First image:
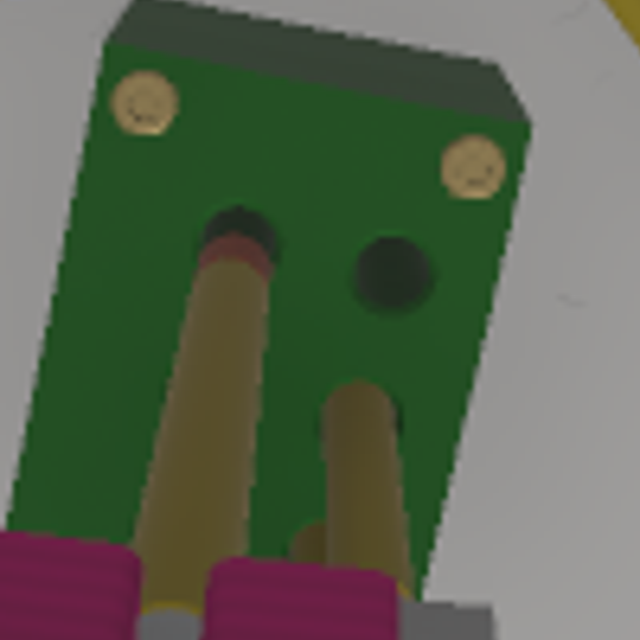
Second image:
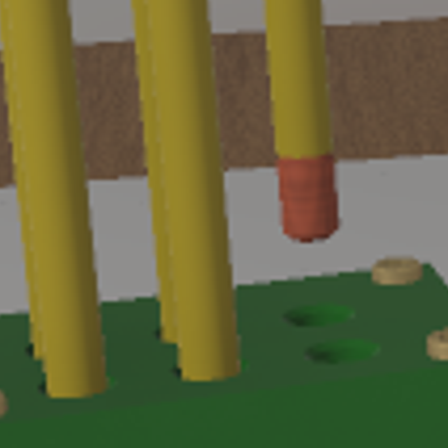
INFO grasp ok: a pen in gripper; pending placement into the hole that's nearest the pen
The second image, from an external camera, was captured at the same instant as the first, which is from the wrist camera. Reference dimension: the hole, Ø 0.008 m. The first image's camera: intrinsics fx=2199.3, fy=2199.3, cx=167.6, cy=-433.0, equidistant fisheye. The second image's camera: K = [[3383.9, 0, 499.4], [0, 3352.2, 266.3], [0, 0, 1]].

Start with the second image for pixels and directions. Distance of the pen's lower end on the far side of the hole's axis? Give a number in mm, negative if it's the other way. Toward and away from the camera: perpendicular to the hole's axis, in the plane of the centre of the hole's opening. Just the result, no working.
0
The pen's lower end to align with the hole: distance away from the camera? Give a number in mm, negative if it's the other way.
0
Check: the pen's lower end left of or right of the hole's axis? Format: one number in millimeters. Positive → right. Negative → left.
0
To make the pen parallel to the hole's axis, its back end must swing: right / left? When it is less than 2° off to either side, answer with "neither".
neither
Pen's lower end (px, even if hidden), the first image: (234, 267)
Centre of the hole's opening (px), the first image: (237, 243)
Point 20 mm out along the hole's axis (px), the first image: (231, 290)
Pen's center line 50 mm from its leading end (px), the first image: (210, 415)
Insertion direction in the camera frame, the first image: [0.06, 0.08, 1.00]
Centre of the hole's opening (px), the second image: (317, 315)
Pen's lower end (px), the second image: (311, 236)
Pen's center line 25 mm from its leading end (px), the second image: (296, 49)
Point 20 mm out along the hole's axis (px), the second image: (306, 168)
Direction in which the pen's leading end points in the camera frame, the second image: [0.06, 0.96, 0.28]
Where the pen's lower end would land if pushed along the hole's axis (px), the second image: (318, 315)
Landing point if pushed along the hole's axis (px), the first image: (237, 243)
